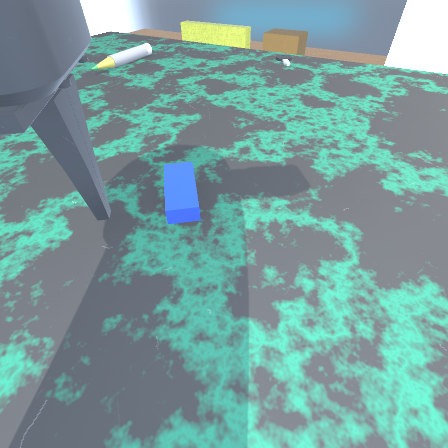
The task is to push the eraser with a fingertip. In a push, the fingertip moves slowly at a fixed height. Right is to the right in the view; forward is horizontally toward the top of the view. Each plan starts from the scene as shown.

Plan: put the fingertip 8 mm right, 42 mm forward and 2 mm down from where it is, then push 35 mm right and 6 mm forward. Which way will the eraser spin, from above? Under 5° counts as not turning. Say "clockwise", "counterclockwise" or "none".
clockwise

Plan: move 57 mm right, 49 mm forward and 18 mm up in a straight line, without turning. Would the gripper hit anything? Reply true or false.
false

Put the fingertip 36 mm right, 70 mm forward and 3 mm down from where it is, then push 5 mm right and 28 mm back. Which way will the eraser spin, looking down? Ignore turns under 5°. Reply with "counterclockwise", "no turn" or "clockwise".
no turn

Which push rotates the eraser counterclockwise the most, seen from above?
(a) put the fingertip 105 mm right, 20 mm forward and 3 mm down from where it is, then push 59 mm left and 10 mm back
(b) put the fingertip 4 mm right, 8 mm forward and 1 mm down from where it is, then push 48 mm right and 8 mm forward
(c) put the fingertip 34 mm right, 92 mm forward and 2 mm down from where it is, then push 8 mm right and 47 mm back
(b)

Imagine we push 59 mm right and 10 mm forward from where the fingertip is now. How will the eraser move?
It slides, and turns counterclockwise by about 40° (seen from above).

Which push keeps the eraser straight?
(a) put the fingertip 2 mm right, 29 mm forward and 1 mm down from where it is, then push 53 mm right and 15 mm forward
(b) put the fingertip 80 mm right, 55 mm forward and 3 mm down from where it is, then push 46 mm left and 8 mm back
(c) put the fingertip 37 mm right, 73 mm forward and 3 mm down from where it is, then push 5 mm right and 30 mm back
(c)

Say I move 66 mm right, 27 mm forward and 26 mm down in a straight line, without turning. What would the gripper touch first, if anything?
The table

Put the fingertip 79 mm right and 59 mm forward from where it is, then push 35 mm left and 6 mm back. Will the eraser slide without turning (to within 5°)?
No

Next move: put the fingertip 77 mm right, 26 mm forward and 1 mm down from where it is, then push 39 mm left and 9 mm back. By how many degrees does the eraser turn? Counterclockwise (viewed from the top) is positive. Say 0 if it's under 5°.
-37
